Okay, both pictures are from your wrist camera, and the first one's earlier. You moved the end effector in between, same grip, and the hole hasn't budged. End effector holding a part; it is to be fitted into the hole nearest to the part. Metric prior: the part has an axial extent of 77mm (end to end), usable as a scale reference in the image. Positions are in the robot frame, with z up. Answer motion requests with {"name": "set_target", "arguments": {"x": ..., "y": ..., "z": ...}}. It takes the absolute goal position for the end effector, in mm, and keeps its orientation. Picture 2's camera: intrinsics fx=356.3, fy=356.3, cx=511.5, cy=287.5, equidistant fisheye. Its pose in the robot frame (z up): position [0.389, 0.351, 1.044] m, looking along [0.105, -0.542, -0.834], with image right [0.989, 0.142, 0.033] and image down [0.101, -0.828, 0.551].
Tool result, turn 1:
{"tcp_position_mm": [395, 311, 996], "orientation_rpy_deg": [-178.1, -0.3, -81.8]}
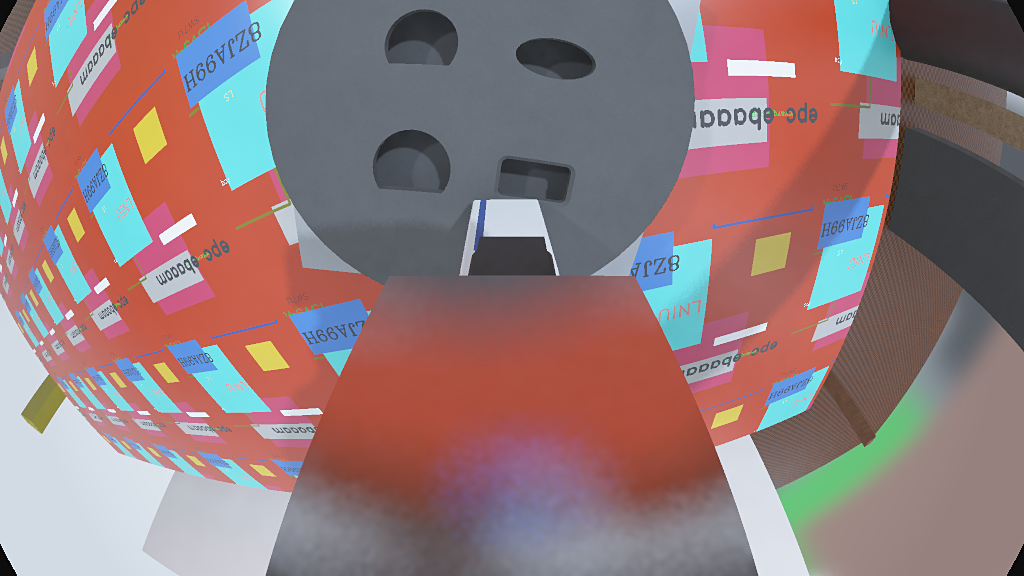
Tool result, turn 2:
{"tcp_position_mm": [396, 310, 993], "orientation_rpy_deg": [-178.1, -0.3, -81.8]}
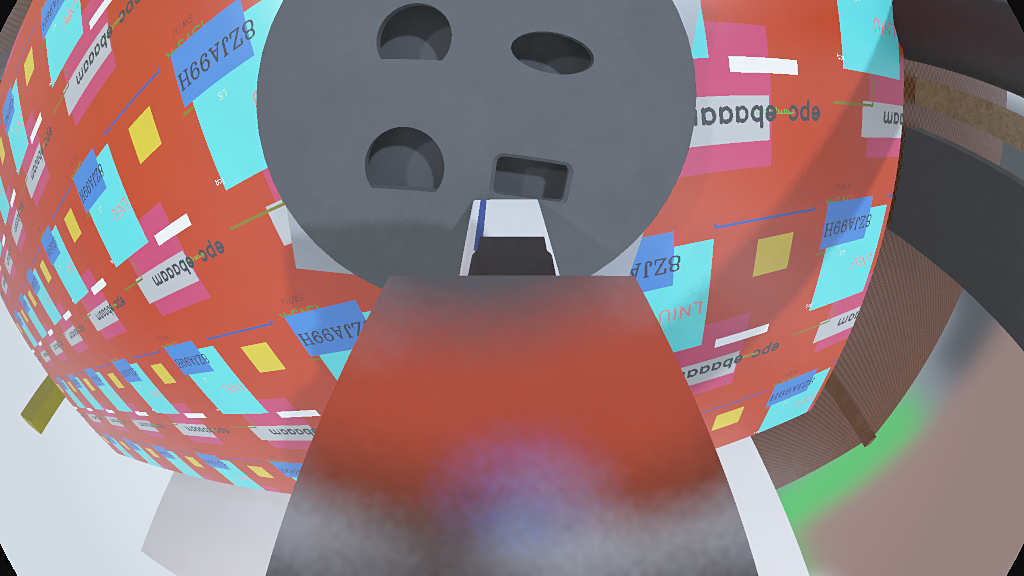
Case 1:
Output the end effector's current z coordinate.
993

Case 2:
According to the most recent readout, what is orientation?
[-178.1, -0.3, -81.8]

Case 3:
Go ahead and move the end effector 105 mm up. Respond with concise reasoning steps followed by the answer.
Now at [396, 310, 993]
Move by [0, 0, 105]
x: 396 + 0 = 396
y: 310 + 0 = 310
z: 993 + 105 = 1098
Answer: {"name": "set_target", "arguments": {"x": 396, "y": 310, "z": 1098}}
